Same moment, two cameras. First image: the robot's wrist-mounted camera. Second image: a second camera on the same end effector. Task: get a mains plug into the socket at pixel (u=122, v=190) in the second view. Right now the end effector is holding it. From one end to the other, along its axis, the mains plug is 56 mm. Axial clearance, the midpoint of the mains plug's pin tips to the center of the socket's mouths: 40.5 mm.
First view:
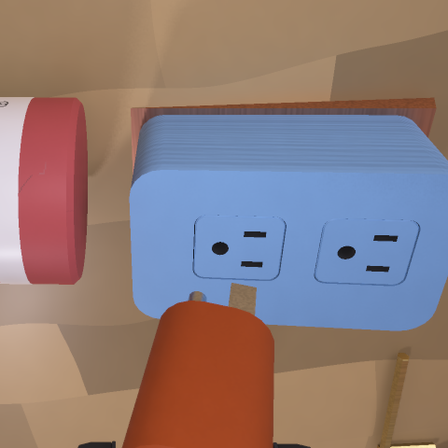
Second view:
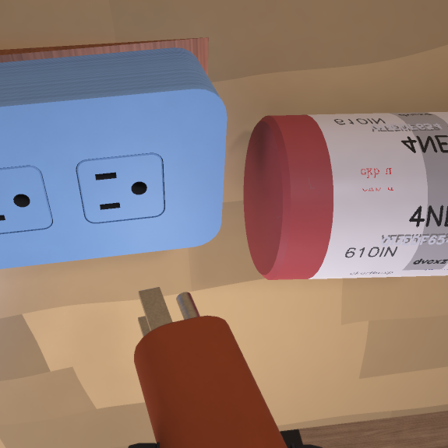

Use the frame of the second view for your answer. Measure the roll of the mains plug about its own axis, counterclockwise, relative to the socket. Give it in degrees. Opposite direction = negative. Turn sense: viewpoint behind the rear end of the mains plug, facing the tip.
-4
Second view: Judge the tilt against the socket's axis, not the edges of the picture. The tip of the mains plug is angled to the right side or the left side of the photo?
It is angled to the left side.
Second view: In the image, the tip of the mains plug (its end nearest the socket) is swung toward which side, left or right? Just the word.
left
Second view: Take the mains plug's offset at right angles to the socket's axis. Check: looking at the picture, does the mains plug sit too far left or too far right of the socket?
Too far right
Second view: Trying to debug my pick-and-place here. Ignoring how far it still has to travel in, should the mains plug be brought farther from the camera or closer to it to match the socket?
Closer
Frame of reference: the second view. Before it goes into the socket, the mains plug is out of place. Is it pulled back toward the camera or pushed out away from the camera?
Pushed out
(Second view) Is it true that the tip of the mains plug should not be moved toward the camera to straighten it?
Yes
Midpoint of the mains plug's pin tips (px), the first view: (220, 301)
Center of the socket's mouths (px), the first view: (237, 249)
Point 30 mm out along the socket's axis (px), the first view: (247, 313)
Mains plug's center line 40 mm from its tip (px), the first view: (200, 427)
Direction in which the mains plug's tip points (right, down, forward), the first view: [0.28, -0.41, 0.87]
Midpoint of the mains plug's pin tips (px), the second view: (164, 299)
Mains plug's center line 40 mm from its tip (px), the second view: (213, 430)
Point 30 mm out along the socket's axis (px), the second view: (128, 245)
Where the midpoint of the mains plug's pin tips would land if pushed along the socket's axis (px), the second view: (150, 218)
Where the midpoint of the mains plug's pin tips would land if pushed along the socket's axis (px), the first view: (212, 214)
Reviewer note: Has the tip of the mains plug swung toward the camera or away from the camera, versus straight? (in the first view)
The tip has swung 7° away from the camera.
